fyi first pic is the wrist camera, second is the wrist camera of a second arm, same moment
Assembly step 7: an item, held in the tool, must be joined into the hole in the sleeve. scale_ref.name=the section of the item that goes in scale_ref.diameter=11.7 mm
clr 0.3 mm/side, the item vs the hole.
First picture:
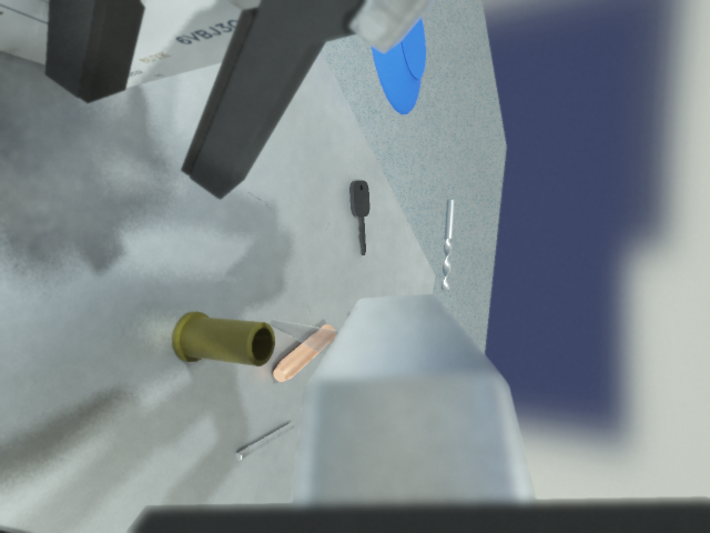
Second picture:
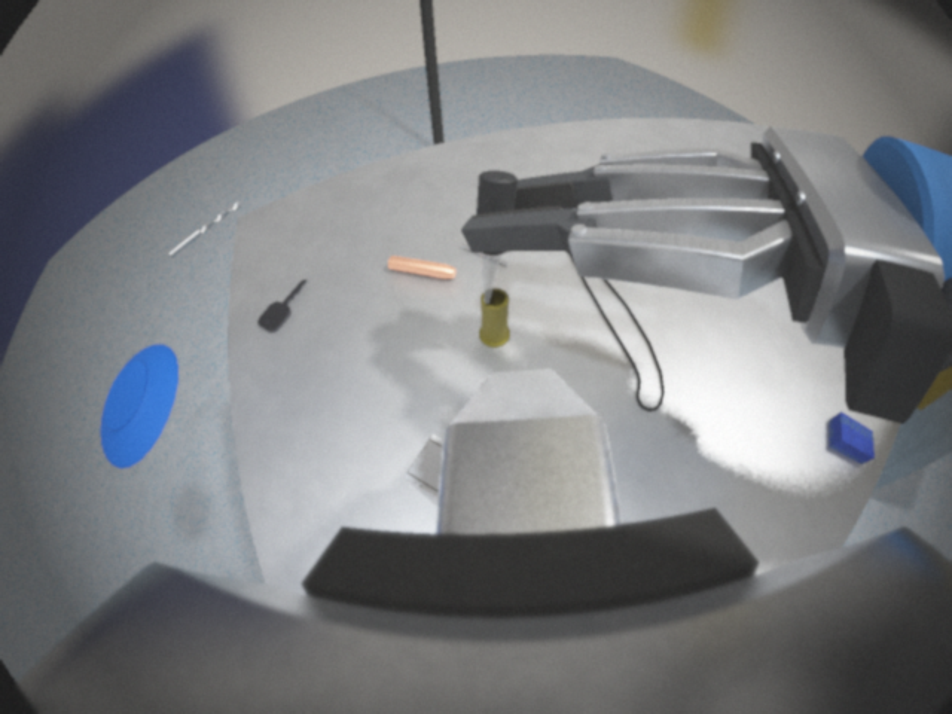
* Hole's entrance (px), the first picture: [262, 344]
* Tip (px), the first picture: [272, 322]
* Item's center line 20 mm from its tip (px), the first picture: [318, 338]
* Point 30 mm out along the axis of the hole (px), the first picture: [332, 351]
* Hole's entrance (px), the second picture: [494, 297]
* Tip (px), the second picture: [486, 302]
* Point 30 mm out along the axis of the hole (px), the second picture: [495, 258]
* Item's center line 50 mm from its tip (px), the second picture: [494, 217]
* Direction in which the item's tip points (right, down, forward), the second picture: [-0.07, 0.70, 0.71]
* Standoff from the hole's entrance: 4.6 mm
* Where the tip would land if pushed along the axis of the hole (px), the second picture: [486, 307]
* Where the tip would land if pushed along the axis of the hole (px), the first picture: [262, 321]
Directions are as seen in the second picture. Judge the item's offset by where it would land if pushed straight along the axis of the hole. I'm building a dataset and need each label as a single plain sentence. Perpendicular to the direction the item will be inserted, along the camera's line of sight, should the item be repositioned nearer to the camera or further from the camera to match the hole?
It should be repositioned further from the camera.
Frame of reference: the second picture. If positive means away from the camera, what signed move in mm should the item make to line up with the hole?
+7.2 mm
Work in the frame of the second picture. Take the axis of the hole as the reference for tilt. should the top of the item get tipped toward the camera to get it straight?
yes
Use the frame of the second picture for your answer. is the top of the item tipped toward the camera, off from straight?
no
